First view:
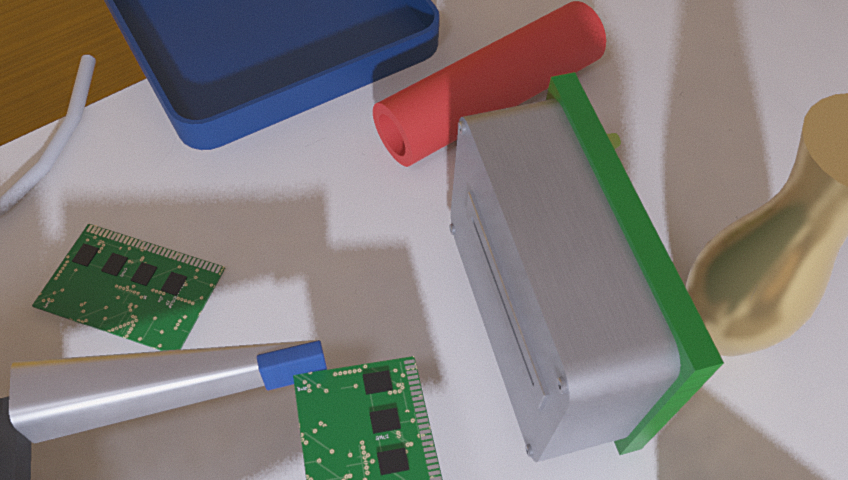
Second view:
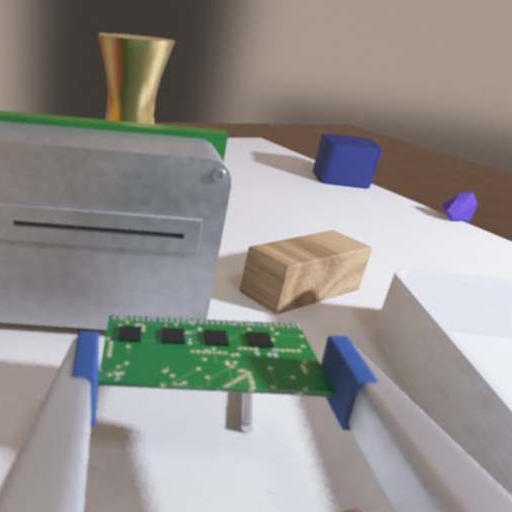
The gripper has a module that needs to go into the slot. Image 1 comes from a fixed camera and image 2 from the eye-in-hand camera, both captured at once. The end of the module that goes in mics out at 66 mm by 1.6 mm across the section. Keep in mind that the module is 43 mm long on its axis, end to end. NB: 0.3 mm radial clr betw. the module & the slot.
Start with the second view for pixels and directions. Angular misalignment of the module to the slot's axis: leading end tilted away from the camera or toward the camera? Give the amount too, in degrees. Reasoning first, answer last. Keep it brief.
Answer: If it were straight, the module would be seen about 32° from end-on
It's seen about 27° from end-on
Its back end leans 32 - 27 = 5° toward the camera, so its leading end points away from the camera
Final answer: Away, 5 deg
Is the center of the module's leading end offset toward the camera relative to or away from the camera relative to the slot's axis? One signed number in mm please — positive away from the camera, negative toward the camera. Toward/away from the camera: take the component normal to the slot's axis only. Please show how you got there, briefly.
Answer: The second view: leading end at (202, 320), slot at (99, 229)
The first view: leading end at (434, 445), slot at (500, 295)
Let g be the gap along the axis, d the offset away from the second view's camera, and s the offset to the right in the second view
s ≈ 35.2 mm
In the second view it looks 27.1 mm out along the axis: 0.37 g + 0.9 d - 0.21 s = 27.1
In the first view it looks 32.9 mm out along the axis: 0.97 g + 0.19 d - 0.14 s = 32.9
Solving: g = 34.2 mm, d = 24.2 mm
Final answer: +24.2
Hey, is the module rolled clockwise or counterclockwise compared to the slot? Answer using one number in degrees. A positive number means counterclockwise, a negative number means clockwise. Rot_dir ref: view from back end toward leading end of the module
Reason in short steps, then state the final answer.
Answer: Across its leading end, its midline runs from (112, 316) to (294, 324)
Matched to the slot, that would run from (113, 311) to (293, 329)
So it's rolled about 4° counterclockwise
Final answer: +4
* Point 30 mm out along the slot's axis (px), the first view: (416, 316)
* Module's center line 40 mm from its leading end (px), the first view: (313, 468)
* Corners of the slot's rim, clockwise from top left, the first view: (472, 216), (533, 382), (532, 385), (472, 220)
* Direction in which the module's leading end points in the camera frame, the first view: [0.97, -0.12, 0.19]
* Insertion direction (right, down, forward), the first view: [0.96, -0.22, 0.15]
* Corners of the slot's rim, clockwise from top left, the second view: (14, 220), (182, 233), (182, 239), (14, 226)
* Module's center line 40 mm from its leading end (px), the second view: (214, 384)
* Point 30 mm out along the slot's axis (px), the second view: (95, 262)
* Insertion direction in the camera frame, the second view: [0.00, -0.47, 0.88]
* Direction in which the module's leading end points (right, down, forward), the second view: [0.05, -0.40, 0.92]
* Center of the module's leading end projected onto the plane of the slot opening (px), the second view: (192, 277)
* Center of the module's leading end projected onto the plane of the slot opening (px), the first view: (531, 419)
